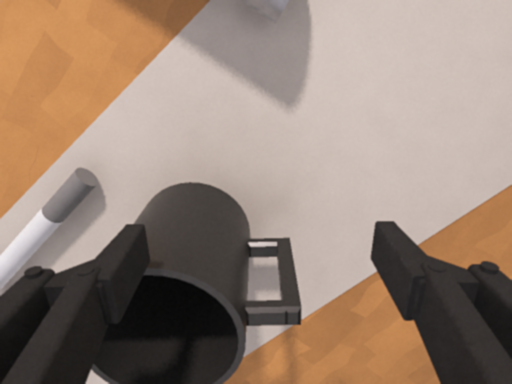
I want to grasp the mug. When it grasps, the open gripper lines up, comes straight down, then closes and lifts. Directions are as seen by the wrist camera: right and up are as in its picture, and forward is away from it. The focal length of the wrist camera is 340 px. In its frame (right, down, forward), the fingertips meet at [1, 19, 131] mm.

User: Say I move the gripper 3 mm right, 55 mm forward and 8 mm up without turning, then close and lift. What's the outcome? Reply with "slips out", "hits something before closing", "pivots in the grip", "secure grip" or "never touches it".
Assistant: hits something before closing

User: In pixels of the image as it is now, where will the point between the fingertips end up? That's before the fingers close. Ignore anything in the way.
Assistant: [264, 212]

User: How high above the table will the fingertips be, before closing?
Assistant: 55 mm

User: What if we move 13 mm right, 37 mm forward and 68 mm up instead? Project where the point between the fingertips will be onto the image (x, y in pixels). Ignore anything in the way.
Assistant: [285, 92]

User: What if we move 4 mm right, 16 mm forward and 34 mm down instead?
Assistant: [268, 314]

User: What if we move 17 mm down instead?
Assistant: [258, 286]

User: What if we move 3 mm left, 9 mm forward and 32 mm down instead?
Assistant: [252, 316]

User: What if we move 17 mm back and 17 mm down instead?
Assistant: [260, 301]

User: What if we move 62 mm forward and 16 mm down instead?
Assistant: [258, 254]

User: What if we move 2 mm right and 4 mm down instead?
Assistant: [264, 251]
